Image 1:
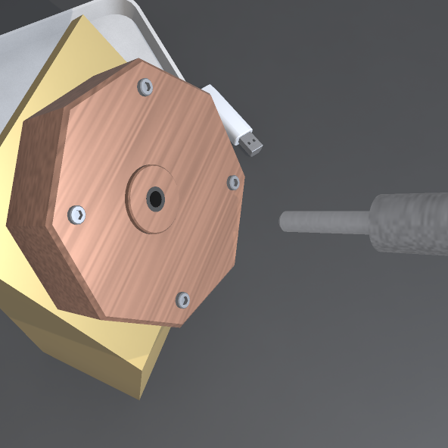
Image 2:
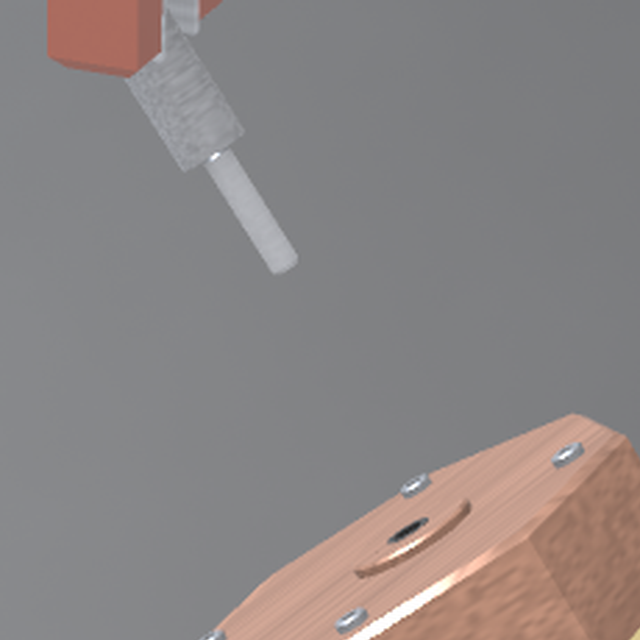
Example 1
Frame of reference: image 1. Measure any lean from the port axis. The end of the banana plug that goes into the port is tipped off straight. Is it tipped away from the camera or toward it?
toward
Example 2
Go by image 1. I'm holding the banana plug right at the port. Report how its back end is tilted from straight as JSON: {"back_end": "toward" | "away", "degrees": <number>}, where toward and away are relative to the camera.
{"back_end": "away", "degrees": 2}
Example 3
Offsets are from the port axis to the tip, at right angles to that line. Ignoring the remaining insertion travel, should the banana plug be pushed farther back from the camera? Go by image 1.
Yes.
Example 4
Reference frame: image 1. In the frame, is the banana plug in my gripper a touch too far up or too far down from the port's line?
down
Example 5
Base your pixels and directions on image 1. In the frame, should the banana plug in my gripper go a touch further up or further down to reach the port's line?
up
